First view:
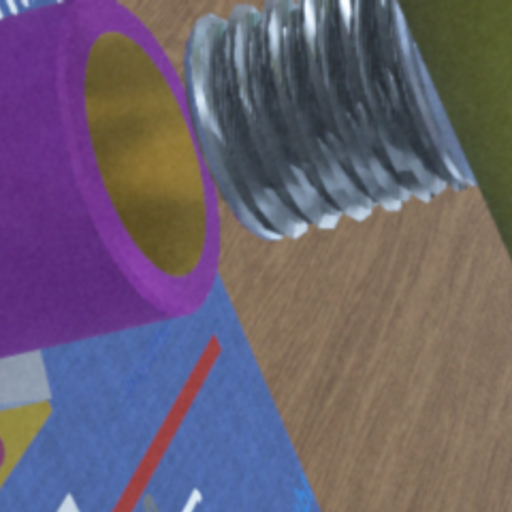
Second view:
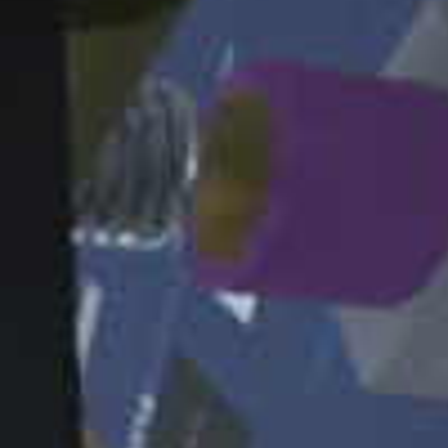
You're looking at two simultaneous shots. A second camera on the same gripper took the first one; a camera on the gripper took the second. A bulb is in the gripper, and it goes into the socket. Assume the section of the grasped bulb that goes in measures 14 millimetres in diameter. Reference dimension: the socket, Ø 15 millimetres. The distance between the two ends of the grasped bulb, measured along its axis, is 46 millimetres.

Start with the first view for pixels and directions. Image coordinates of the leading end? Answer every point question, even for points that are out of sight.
x=235, y=132
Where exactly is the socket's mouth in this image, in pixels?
x=148, y=155
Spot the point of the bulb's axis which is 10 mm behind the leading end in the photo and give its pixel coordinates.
x=388, y=88
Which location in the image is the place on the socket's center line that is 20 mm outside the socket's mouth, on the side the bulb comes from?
x=457, y=76
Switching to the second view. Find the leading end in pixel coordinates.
x=167, y=169
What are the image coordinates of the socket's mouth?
x=228, y=177
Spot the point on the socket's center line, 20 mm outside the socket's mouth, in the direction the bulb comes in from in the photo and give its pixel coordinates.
x=8, y=149
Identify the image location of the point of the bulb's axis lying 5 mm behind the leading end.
x=113, y=162
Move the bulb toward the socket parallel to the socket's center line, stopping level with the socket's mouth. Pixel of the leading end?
x=229, y=176
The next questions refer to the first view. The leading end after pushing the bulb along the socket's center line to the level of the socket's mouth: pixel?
x=148, y=155
